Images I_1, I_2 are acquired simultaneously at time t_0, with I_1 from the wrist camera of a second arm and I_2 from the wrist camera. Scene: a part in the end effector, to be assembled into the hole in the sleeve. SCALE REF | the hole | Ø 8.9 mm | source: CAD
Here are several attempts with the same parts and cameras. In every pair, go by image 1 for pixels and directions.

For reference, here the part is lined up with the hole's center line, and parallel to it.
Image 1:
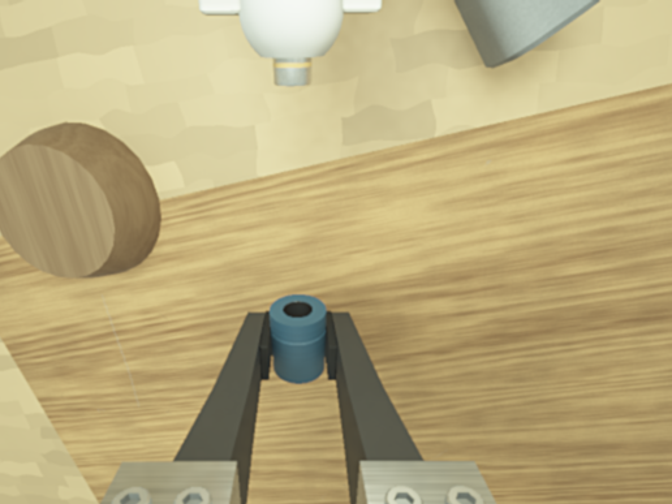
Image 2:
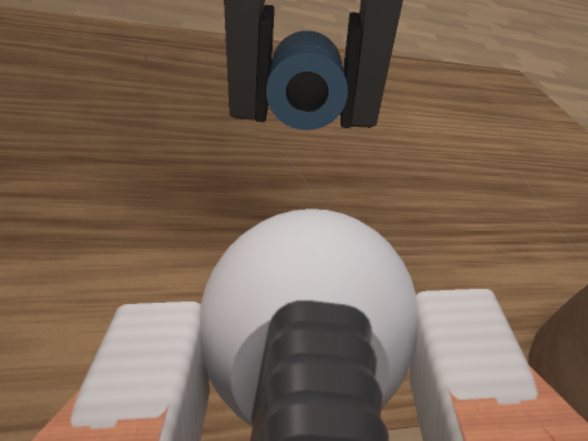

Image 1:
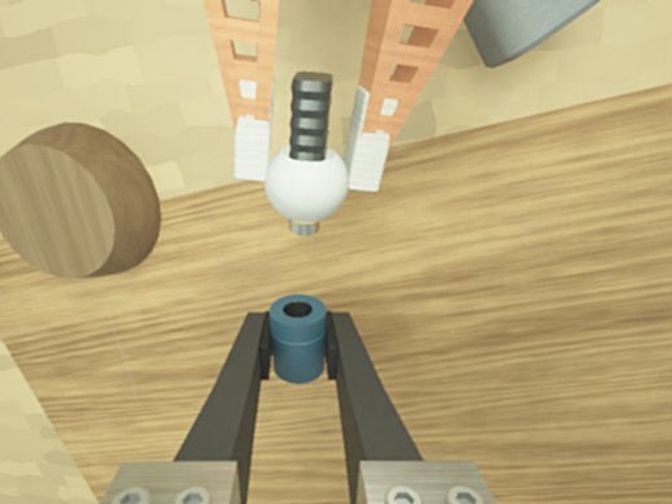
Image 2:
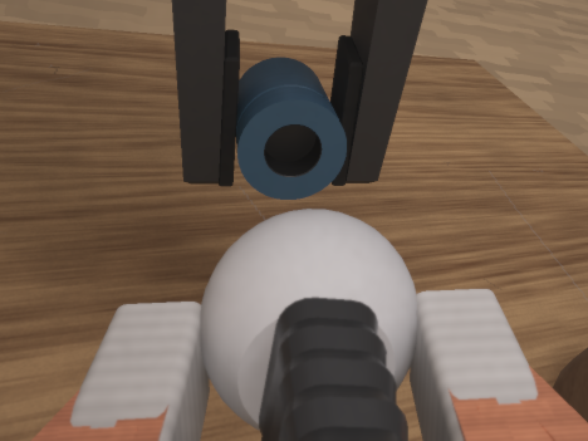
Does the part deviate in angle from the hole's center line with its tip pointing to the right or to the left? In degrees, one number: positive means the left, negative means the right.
+4
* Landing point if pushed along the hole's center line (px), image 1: (304, 308)

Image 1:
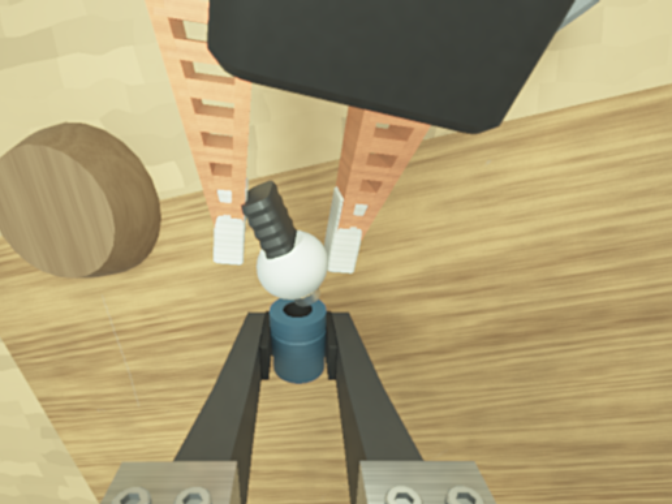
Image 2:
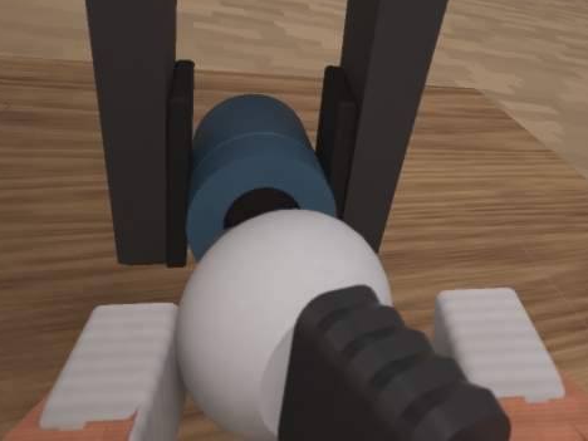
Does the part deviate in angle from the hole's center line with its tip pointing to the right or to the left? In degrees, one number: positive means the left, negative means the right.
-22
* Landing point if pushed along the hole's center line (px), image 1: (308, 303)

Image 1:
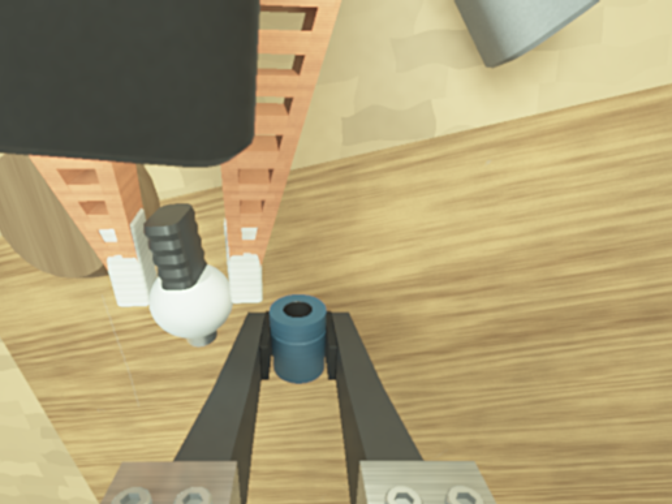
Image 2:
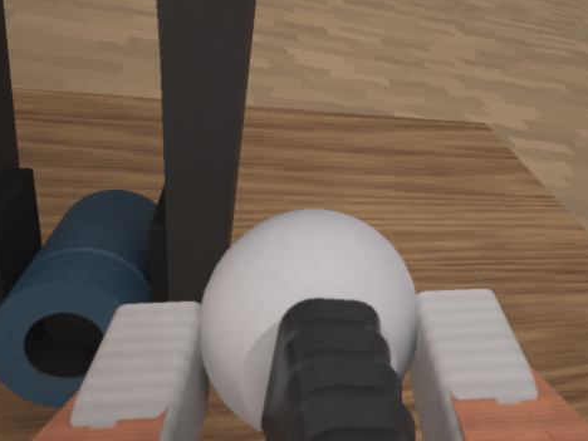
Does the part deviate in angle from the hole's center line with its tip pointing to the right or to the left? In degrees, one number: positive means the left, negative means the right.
-4
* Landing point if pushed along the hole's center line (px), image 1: (203, 338)

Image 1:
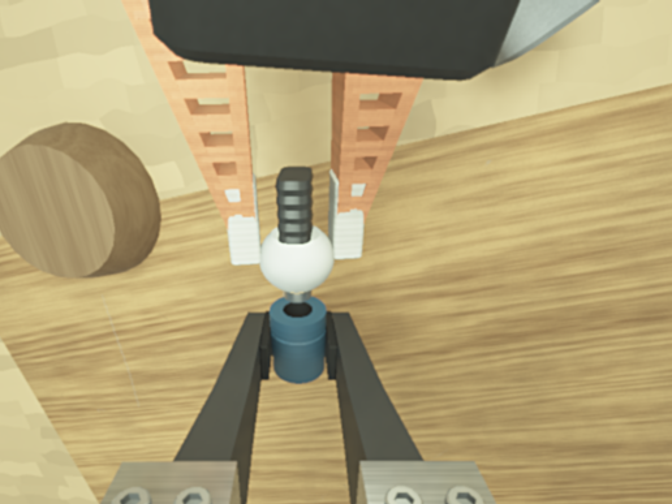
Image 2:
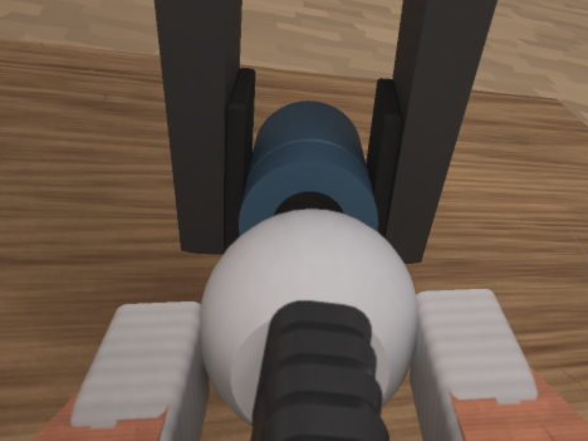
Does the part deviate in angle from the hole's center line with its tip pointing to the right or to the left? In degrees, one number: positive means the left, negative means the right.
0
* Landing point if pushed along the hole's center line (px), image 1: (297, 309)

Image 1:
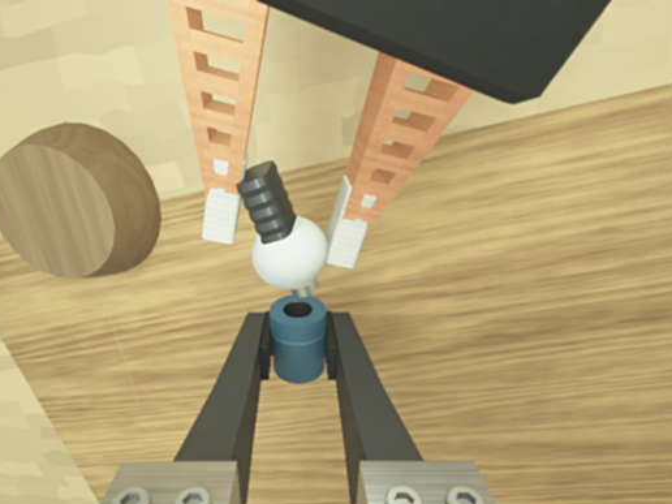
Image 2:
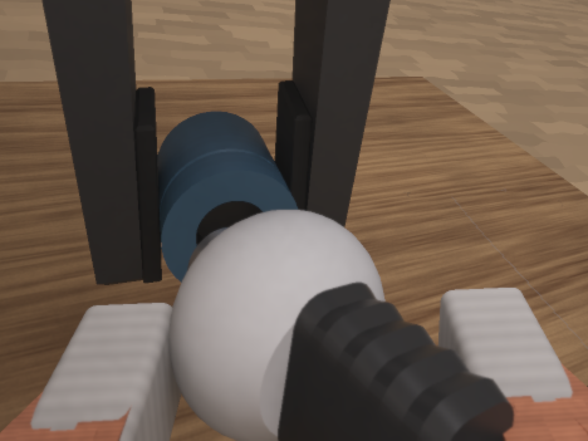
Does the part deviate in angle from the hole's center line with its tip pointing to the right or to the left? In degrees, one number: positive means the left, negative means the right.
-20
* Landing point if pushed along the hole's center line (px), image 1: (305, 312)
